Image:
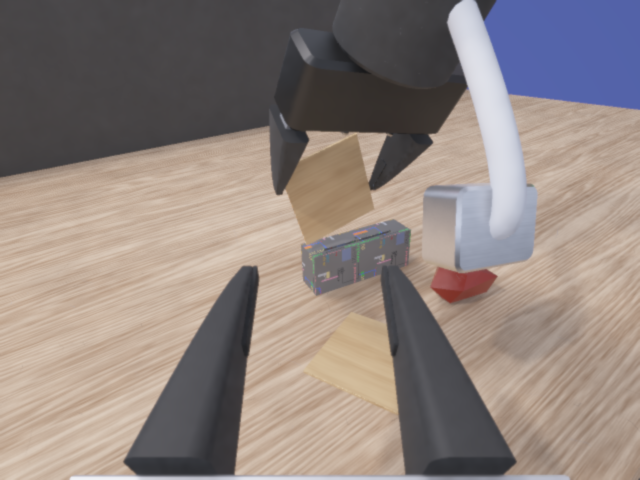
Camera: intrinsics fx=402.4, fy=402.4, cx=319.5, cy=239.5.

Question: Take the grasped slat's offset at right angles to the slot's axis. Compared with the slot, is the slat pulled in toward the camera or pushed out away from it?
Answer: Pulled in

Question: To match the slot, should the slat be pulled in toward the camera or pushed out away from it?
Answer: Pushed out

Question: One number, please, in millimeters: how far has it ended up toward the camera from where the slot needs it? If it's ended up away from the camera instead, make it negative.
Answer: +5 mm

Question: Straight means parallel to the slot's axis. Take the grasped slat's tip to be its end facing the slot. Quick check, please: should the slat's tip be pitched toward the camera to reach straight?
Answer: Yes

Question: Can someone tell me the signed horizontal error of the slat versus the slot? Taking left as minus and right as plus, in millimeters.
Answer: -15 mm

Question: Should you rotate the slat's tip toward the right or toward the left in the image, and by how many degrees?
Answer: Toward the left, 13°

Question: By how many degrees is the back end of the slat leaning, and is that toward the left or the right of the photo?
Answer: 13°, toward the left.

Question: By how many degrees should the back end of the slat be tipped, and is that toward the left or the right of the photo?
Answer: 13°, toward the right.
